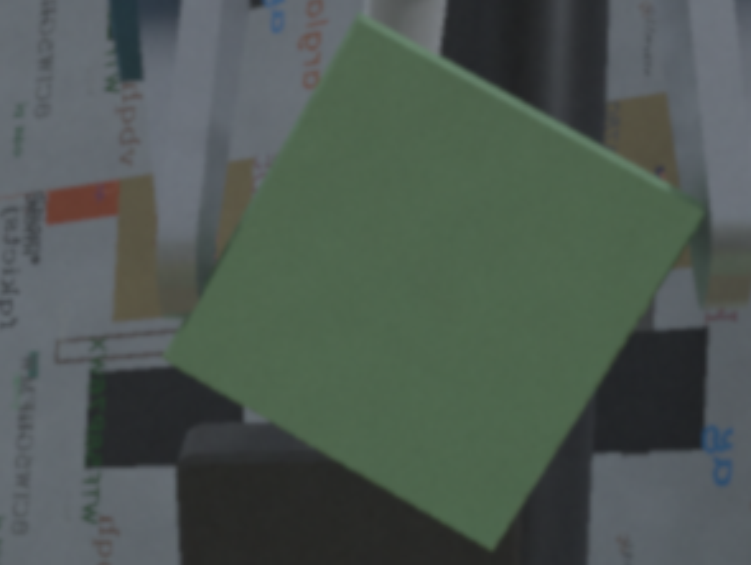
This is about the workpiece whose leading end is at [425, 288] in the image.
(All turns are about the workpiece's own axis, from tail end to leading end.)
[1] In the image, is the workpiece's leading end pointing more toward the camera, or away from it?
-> Toward
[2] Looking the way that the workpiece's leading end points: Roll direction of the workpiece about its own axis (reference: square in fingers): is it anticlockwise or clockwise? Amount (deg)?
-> Anticlockwise, 31°
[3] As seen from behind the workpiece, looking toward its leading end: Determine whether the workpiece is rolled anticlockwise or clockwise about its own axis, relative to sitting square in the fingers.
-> Anticlockwise
